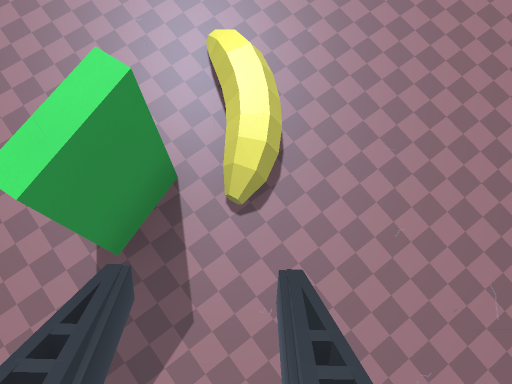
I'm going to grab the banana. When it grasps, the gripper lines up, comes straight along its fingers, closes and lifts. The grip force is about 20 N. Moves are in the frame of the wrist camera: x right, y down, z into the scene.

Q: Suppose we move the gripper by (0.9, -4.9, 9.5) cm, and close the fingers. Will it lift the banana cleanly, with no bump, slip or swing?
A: No
